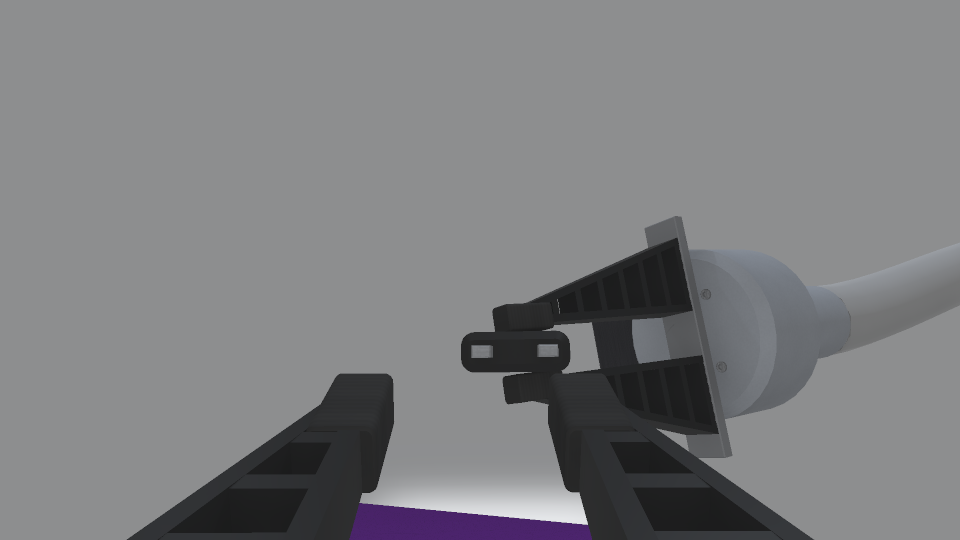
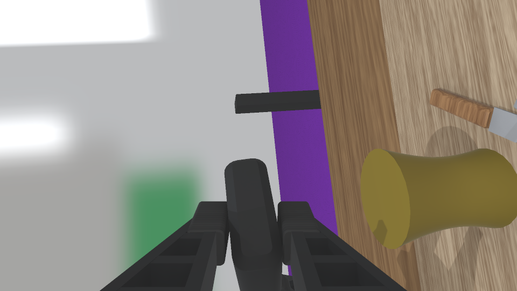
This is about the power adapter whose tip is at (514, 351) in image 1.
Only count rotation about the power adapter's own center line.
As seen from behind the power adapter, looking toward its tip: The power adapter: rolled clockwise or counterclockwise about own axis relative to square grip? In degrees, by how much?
counterclockwise, 8 degrees
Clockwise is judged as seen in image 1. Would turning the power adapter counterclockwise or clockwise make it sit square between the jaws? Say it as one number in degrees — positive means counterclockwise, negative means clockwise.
+8
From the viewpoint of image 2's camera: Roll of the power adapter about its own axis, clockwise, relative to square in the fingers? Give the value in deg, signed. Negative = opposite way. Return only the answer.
-8
